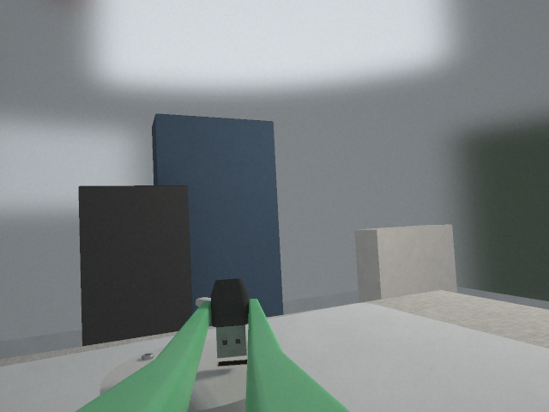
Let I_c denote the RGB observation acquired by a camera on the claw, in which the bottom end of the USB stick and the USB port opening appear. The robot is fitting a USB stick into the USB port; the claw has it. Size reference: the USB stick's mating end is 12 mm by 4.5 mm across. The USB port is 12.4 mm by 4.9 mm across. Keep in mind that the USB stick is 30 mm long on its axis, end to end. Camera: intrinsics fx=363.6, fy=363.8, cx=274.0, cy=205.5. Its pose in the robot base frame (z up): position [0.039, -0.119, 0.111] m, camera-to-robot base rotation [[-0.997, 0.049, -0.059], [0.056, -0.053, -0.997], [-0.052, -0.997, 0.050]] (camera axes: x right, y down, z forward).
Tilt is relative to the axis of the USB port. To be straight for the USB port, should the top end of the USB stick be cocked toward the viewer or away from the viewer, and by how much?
Toward the viewer, 12°
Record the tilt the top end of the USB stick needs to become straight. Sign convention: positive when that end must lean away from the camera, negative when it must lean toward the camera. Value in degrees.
-12°
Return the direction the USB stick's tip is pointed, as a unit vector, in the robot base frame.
[-0.02, 0.20, -0.98]
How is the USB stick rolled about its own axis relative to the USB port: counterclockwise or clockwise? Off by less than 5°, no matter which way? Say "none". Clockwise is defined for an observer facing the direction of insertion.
none
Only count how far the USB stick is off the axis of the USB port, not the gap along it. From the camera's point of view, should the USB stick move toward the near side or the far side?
Toward the far side.
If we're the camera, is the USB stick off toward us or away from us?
toward us
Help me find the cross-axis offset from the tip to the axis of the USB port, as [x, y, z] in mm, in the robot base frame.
[0.2, -4.8, 0.0]
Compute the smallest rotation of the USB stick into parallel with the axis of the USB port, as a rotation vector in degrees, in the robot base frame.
[-12, -1, 0]
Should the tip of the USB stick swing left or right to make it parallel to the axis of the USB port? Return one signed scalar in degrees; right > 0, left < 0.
0
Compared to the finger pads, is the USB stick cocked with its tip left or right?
Right
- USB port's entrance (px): (233, 362)
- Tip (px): (232, 356)
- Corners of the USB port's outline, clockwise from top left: (218, 361), (248, 359), (248, 364), (217, 366)
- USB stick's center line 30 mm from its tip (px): (229, 280)
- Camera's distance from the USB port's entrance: 16.6 cm
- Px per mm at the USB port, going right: 2.4
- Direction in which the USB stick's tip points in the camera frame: [0.08, 0.96, -0.25]
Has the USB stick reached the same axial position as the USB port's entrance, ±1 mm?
No
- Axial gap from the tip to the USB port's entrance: 4.4 mm
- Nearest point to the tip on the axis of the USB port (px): (232, 352)
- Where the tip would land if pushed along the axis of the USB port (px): (232, 367)
